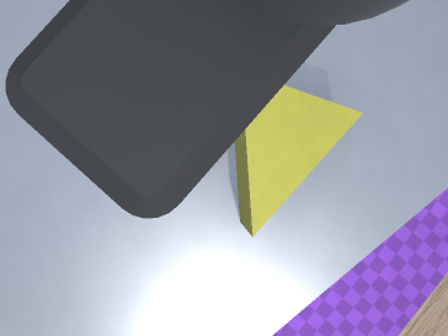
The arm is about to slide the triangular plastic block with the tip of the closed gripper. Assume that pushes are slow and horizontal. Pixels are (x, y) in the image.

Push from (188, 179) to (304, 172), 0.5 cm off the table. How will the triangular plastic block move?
It slides, and turns counterclockwise by about 60° (seen from above).

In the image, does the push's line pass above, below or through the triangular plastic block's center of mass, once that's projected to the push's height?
Below it

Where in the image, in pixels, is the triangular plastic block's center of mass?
(276, 138)
